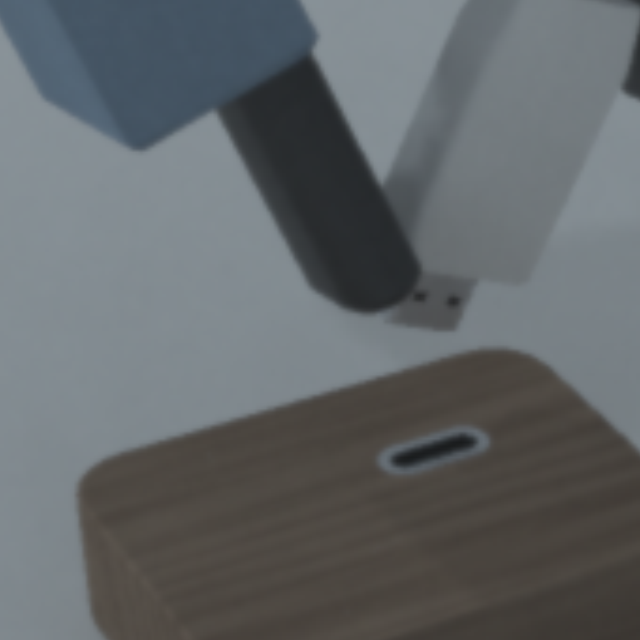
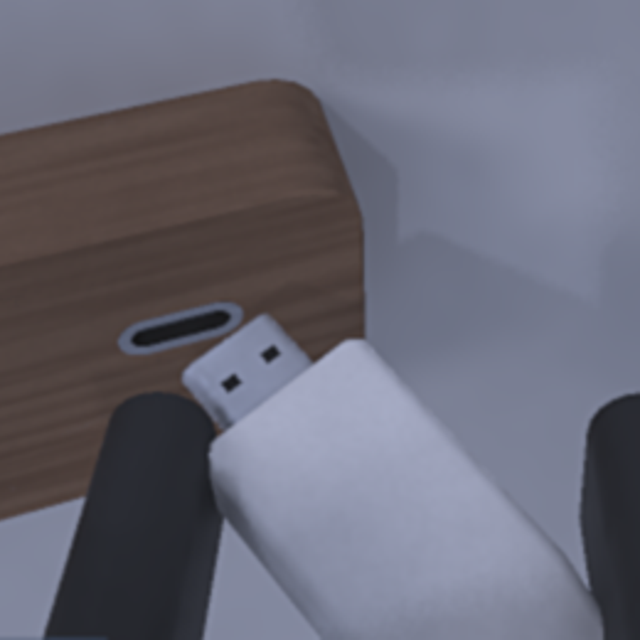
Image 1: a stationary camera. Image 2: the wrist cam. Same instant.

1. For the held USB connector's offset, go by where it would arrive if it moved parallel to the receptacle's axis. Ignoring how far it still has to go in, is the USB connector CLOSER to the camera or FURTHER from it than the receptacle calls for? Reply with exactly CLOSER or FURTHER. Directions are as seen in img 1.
FURTHER
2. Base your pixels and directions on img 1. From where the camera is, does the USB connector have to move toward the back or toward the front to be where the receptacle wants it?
front
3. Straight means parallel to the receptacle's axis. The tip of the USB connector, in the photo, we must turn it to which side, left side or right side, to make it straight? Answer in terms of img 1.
right
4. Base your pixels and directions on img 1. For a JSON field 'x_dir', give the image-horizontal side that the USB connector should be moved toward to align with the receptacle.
right
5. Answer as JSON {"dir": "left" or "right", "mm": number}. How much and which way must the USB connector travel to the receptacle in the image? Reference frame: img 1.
{"dir": "right", "mm": 1.1}
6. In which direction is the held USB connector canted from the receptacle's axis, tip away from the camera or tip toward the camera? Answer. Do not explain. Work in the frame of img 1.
toward
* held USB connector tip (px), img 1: (416, 322)
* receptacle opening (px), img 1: (434, 451)
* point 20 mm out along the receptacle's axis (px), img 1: (426, 254)
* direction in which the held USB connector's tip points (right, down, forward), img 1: [-0.43, 0.79, 0.43]
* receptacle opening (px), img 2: (181, 328)
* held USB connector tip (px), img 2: (225, 345)
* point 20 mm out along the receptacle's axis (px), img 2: (230, 546)
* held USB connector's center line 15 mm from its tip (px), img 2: (351, 491)
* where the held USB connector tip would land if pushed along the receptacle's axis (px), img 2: (204, 262)
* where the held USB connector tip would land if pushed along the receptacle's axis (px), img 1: (419, 400)
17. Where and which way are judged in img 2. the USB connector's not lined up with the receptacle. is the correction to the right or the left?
to the left
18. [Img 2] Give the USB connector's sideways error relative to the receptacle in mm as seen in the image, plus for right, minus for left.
+3.0 mm
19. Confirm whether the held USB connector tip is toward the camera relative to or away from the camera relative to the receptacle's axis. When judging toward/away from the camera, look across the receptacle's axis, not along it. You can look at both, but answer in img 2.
toward
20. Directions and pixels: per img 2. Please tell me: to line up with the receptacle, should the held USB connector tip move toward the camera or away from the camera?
away
